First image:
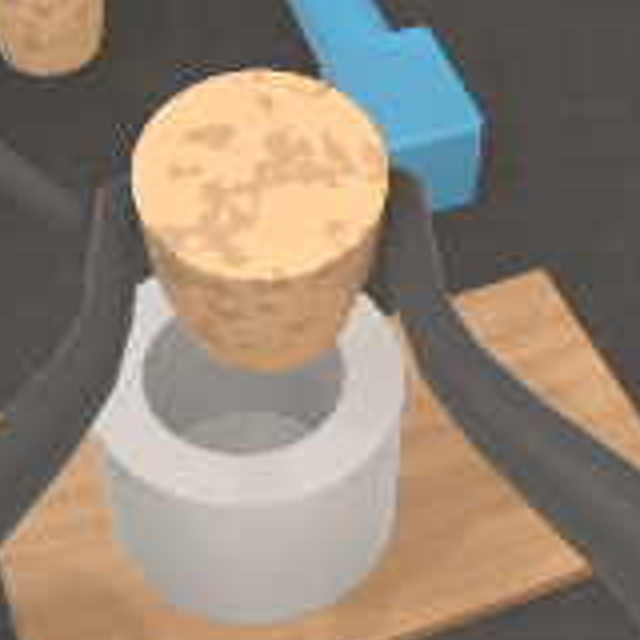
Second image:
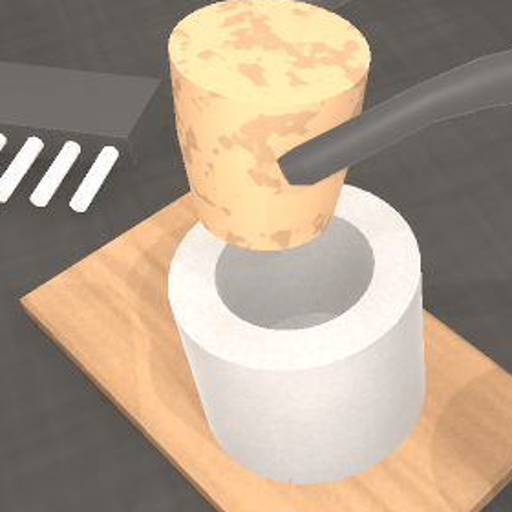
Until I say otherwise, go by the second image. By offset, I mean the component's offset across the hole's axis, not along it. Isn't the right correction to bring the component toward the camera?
Yes
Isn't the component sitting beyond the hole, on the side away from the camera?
Yes
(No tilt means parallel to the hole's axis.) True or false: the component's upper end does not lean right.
false
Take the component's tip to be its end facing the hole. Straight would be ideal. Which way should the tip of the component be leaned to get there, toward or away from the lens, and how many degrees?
Away from the lens, 3°
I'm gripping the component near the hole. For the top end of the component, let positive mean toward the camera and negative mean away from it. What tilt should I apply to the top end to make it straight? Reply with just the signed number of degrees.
3
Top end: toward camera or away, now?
away
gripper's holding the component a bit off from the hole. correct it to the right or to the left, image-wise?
to the right
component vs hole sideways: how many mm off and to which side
2 mm, left
